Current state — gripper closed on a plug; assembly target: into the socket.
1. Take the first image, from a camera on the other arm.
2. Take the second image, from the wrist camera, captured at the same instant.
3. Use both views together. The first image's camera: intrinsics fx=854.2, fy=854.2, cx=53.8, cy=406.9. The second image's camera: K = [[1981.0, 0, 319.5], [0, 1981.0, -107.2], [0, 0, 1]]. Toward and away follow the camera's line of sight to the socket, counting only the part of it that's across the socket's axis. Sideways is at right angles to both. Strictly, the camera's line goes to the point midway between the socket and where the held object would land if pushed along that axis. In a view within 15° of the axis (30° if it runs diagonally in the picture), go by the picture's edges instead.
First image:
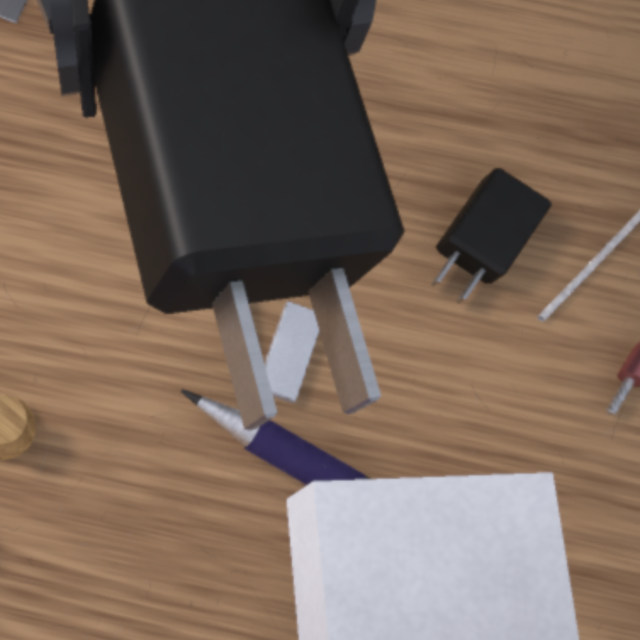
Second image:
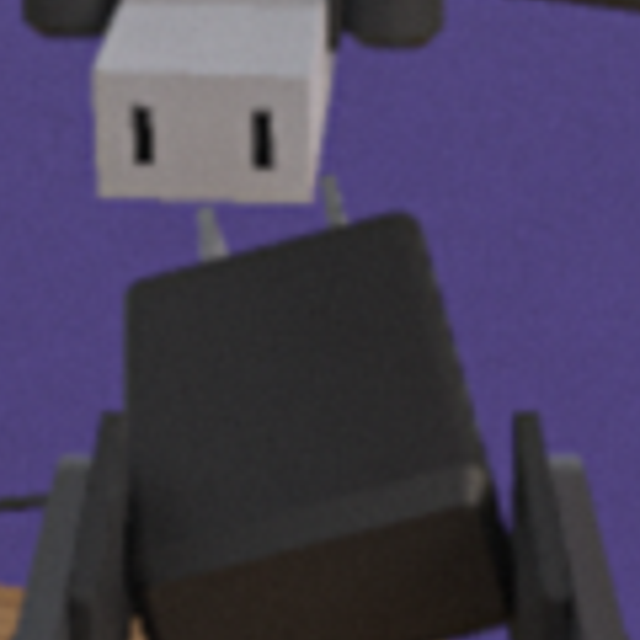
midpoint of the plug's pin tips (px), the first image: (312, 415)
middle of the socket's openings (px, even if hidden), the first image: (407, 487)
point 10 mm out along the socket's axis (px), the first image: (396, 395)
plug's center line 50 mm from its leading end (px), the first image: (209, 43)
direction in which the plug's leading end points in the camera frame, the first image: [0.19, 0.95, -0.24]
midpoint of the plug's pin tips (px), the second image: (273, 216)
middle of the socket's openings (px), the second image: (202, 137)
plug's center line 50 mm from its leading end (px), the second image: (318, 535)
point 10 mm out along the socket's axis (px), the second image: (189, 183)
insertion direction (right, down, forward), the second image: [0.07, -0.34, 0.94]
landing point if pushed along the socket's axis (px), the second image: (281, 174)
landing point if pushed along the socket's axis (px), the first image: (319, 494)
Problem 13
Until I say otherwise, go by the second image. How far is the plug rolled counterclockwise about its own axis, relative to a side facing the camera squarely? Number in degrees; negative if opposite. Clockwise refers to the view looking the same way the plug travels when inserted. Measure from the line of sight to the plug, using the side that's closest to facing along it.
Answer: 7
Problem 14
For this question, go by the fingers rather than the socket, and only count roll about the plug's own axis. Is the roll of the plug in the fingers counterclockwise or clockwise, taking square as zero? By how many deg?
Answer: counterclockwise, 14°
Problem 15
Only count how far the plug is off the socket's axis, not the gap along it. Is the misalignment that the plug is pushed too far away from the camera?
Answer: Yes
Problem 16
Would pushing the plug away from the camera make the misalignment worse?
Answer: Yes
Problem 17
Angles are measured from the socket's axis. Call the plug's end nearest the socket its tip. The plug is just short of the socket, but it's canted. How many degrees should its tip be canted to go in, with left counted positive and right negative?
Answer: -9°
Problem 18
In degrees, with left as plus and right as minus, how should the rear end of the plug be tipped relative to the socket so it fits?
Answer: +9°
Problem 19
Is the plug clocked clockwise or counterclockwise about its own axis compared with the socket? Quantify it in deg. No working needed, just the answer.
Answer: counterclockwise, 14°
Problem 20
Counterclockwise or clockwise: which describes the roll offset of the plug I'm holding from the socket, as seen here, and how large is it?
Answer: Counterclockwise, 14°.
